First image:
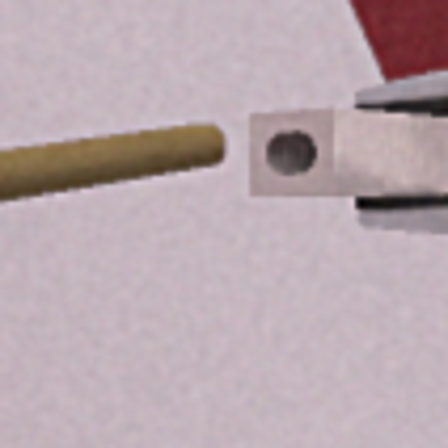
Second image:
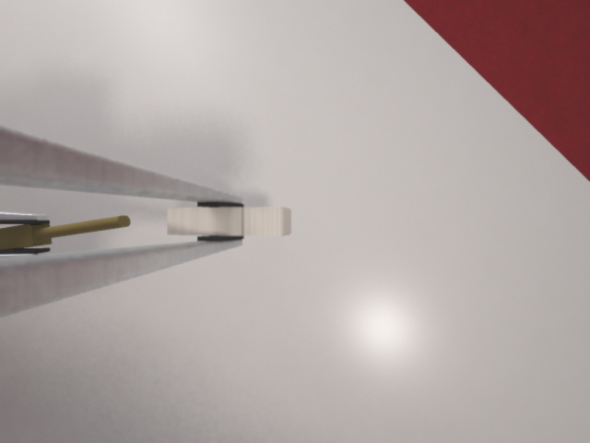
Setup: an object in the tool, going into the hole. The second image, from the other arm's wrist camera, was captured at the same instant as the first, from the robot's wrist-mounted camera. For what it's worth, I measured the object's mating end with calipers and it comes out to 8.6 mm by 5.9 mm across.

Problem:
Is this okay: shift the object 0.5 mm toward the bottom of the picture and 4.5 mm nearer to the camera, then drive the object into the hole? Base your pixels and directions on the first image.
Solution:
No. That move goes the wrong way. Tilt the object's back end 7 degrees toward the top of the picture, pivoting on its tip. Move the object 0.5 mm toward the bottom of the picture and 4.5 mm further from the camera. Then push it straight in.
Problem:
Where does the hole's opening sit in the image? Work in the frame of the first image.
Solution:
x=290, y=153
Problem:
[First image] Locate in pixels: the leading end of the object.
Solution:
x=202, y=145
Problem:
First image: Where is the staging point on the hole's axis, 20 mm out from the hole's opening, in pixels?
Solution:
x=209, y=149
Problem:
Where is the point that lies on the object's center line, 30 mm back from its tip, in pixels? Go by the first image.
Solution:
x=43, y=169
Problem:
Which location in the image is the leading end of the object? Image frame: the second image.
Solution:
x=124, y=221
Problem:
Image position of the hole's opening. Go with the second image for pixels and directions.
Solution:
x=177, y=221
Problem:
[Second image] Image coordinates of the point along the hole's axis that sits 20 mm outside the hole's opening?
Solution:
x=143, y=221
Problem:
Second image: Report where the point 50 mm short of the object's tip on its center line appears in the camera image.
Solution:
x=49, y=232
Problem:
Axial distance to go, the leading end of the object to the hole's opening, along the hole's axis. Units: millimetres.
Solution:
27.5 mm
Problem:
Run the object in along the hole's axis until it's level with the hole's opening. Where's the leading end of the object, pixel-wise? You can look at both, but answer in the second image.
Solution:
x=171, y=221
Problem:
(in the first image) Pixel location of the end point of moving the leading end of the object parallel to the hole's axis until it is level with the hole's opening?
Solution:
x=316, y=150
